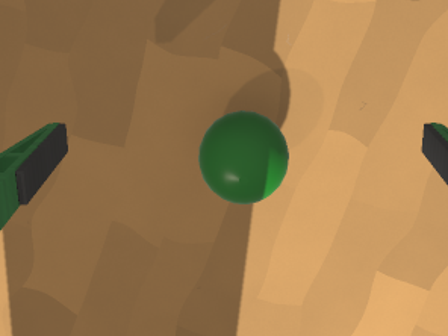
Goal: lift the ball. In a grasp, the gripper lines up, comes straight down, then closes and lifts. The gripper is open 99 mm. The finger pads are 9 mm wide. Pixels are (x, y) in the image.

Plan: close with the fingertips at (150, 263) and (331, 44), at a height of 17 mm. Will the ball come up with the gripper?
Yes.
